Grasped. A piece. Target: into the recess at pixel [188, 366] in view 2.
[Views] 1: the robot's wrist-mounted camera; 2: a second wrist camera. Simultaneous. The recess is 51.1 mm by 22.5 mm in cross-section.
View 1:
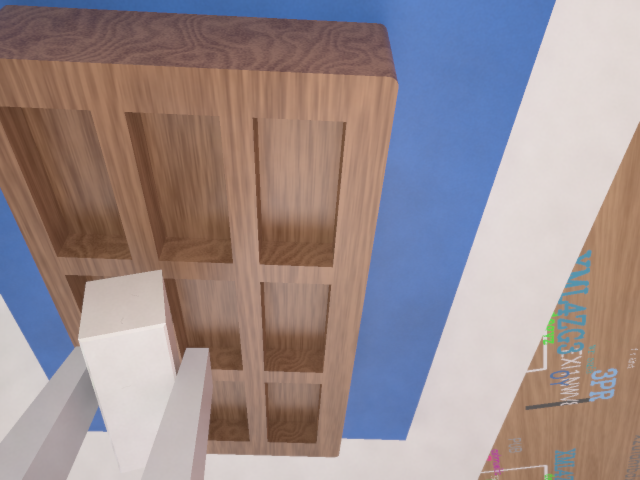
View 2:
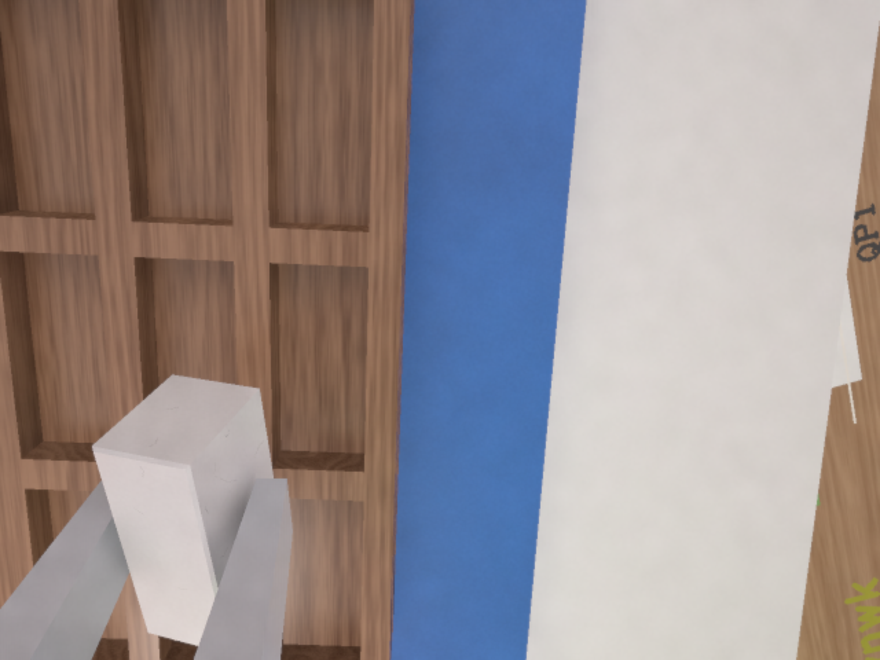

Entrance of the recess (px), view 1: [206, 328]
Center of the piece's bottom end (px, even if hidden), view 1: [140, 341]
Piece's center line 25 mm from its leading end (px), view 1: [141, 403]
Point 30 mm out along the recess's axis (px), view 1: [191, 408]
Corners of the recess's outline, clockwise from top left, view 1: [162, 278], [234, 280], [243, 370], [183, 368]
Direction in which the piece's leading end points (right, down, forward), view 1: [-0.28, -0.48, 0.83]
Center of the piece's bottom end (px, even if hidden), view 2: [234, 473]
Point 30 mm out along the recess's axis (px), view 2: [140, 414]
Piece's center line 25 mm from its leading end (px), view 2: [167, 556]
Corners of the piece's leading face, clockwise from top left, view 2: [177, 376], [258, 389], [285, 560], [214, 544]
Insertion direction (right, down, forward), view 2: [-0.01, -0.27, 0.96]
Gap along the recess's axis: 19 mm
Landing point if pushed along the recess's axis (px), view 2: [254, 438]
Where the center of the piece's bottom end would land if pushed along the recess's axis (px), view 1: [154, 294]

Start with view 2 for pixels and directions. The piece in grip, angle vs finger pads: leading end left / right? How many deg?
Right, 16°

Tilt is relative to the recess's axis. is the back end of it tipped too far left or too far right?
left

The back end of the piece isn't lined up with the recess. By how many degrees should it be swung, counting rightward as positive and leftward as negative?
+17°

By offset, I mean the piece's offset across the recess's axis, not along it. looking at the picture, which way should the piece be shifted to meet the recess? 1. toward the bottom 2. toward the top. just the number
2

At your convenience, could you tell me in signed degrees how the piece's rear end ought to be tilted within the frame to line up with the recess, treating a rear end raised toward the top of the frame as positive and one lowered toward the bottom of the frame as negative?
+13°

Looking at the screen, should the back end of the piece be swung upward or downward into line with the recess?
upward

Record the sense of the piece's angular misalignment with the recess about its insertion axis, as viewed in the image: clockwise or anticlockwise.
anticlockwise

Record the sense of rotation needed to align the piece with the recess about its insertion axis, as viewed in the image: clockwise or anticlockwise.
clockwise

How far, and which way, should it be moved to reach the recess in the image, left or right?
14 mm left

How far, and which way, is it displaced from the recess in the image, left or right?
14 mm right

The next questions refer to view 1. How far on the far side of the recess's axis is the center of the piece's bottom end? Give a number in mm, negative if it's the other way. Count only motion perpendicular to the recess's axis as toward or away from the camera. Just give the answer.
-13

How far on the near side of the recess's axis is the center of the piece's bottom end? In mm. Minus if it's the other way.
13

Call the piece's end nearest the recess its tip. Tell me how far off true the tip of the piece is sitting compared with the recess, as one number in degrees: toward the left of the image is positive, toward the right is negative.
12°
